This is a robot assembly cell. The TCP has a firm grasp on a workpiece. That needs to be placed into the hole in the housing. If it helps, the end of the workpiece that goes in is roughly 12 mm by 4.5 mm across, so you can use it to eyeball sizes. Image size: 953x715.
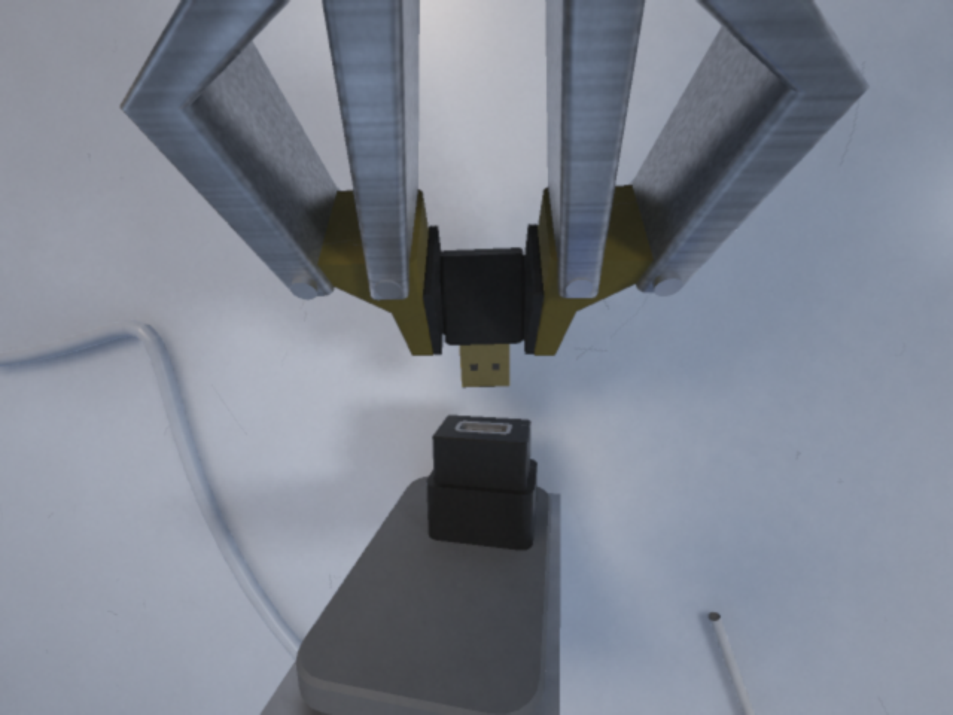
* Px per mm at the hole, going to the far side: 1.4
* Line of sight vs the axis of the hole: 68 degrees
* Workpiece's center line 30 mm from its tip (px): (481, 264)

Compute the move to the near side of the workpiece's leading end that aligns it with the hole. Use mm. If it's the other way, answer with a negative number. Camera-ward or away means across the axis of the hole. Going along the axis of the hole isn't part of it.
-4

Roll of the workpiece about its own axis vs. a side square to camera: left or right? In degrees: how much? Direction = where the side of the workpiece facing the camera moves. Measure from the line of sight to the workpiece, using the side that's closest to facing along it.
0 degrees
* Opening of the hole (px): (483, 427)
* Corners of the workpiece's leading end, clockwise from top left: (462, 379), (508, 378), (509, 387), (461, 388)
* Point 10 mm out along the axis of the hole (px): (483, 391)
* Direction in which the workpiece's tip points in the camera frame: [0.05, 0.90, 0.44]

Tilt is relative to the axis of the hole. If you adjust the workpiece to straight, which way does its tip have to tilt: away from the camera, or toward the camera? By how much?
Toward the camera, 12 degrees
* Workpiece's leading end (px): (485, 383)
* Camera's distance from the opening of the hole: 11.7 cm
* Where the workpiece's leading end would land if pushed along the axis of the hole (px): (485, 433)

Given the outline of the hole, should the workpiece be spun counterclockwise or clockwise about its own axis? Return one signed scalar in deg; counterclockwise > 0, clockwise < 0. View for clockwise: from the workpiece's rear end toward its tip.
-10
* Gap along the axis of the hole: 13 mm

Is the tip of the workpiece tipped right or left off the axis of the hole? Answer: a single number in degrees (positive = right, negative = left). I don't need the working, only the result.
1

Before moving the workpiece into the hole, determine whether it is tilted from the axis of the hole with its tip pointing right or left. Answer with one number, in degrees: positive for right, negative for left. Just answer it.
1
